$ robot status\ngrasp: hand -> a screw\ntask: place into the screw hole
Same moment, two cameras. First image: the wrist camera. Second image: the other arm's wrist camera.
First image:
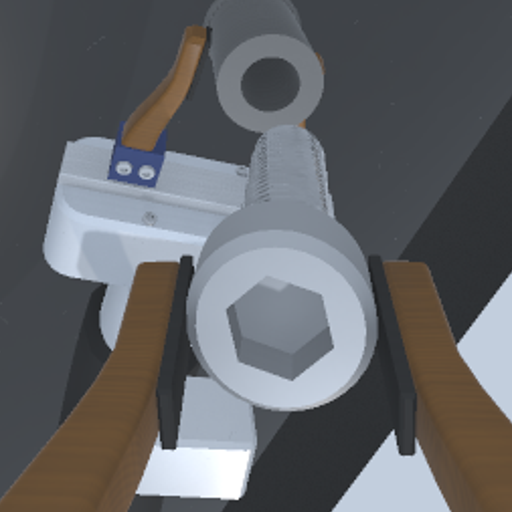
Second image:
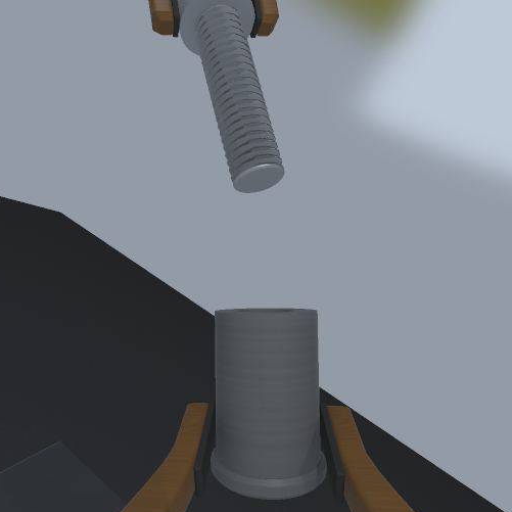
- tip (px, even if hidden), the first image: [288, 157]
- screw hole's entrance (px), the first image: [270, 84]
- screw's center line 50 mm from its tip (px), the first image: [282, 264]
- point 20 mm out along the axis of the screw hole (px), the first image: [282, 118]
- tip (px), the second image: [259, 181]
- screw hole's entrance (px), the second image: [265, 310]
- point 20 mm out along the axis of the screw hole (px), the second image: [264, 241]
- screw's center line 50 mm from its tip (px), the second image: [221, 40]
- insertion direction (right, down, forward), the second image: [0.01, 1.00, -0.04]
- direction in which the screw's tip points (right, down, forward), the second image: [0.22, 0.95, -0.20]
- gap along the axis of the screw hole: 37.7 mm
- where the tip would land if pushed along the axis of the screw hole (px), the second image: [261, 310]
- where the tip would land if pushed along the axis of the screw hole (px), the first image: [265, 87]
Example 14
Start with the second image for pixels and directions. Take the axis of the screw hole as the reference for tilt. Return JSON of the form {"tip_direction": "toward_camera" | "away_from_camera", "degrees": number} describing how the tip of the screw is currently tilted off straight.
{"tip_direction": "toward_camera", "degrees": 8}
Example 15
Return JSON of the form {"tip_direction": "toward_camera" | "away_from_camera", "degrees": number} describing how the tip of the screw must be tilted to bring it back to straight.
{"tip_direction": "away_from_camera", "degrees": 8}
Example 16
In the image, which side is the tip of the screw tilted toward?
Right
